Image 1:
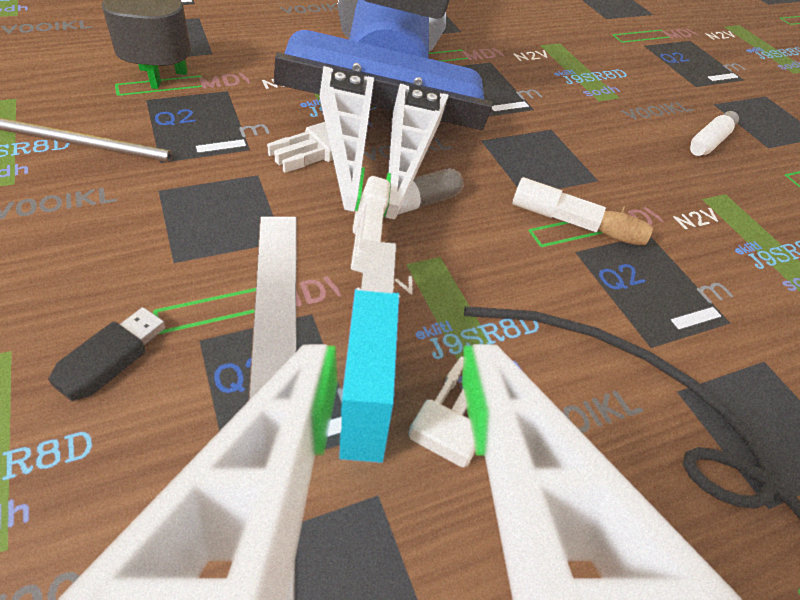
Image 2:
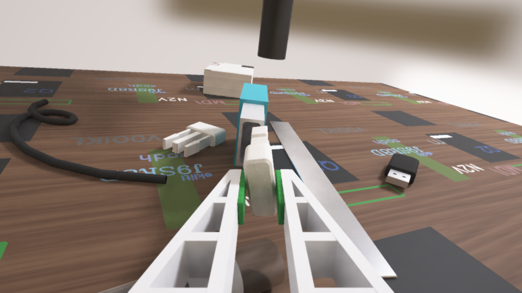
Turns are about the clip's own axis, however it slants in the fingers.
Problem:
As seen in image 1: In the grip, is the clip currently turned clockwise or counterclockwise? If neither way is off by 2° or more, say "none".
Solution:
Clockwise
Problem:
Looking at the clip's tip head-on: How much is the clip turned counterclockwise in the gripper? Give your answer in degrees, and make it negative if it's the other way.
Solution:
-7
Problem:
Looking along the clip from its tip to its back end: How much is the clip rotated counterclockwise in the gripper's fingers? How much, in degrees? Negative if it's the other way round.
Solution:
-7
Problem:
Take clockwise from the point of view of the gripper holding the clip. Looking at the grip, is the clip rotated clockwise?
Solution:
No
